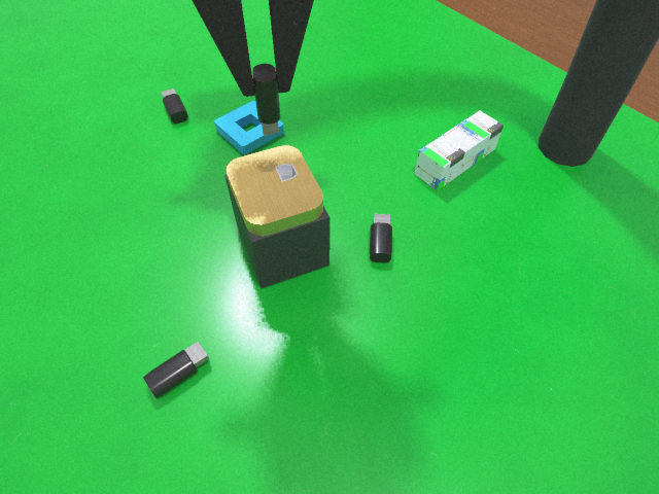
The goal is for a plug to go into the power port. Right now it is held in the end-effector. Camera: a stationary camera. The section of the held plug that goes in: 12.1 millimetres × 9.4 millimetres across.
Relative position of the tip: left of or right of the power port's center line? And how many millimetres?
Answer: 7.2 mm left

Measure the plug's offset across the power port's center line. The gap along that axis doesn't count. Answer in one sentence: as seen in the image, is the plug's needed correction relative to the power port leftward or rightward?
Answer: Its needed correction is rightward.

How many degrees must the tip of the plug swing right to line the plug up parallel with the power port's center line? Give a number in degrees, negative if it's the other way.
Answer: 1

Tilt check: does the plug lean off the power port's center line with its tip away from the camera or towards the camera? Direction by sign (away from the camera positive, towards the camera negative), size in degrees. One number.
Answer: 2

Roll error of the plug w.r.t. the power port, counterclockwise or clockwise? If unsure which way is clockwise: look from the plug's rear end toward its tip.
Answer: Clockwise

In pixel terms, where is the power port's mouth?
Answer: (286, 171)

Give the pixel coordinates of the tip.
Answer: (270, 127)

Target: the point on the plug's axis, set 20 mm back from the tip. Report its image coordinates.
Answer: (267, 100)

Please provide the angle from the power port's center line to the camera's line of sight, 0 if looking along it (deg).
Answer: 45

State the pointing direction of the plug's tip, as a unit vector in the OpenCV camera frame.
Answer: [-0.02, 0.56, 0.83]

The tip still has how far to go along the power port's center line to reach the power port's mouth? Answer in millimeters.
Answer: 37.3 mm

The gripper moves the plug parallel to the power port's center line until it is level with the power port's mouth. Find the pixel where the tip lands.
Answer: (275, 173)

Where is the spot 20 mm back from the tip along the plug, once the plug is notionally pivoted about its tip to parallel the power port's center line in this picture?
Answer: (266, 99)
